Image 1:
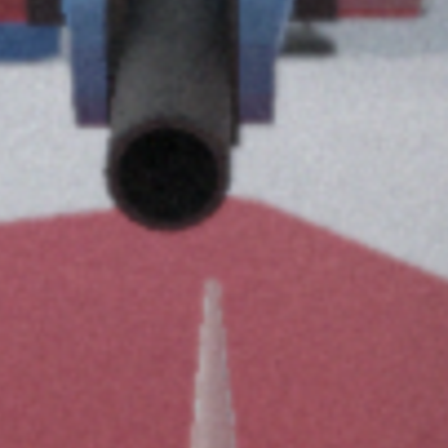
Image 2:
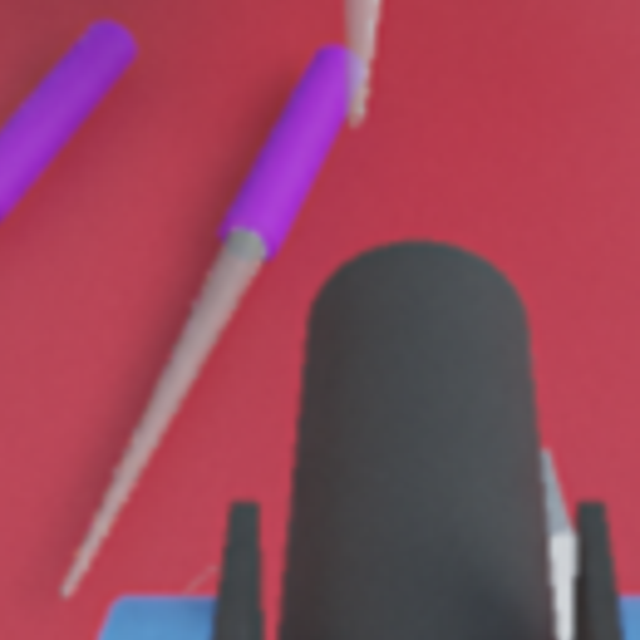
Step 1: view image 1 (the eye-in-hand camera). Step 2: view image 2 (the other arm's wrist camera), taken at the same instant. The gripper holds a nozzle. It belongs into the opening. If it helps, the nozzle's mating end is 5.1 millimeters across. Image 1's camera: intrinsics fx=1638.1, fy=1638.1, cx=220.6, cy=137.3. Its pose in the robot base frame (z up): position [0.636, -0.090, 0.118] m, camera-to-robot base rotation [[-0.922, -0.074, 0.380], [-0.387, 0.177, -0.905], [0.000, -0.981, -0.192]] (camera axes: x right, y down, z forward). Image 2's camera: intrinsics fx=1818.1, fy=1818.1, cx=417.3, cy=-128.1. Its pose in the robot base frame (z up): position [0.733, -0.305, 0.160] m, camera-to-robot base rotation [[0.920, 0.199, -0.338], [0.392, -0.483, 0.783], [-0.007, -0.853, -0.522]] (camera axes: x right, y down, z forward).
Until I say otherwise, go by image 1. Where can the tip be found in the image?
[212, 284]
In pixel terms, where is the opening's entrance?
[167, 175]
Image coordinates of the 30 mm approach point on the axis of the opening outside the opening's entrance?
[159, 311]
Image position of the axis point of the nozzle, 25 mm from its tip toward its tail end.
[213, 437]
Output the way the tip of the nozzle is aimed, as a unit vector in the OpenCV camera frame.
[-0.01, -0.36, 0.93]
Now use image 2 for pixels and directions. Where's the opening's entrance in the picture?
[417, 331]
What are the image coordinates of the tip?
[355, 119]
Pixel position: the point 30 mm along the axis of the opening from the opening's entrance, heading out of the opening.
[417, 83]
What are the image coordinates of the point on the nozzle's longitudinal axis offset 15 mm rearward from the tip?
[360, 24]
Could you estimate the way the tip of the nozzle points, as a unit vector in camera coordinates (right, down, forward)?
[0.00, 0.37, -0.93]
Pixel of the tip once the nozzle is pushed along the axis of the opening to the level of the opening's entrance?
[341, 332]
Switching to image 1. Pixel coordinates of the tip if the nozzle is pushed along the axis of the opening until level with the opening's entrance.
[211, 175]
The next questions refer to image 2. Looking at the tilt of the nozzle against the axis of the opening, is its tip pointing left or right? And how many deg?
0°
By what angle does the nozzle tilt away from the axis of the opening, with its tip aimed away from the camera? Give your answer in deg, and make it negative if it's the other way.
0
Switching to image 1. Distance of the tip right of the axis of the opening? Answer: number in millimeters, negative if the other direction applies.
4
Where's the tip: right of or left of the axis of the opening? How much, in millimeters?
right, 4 mm
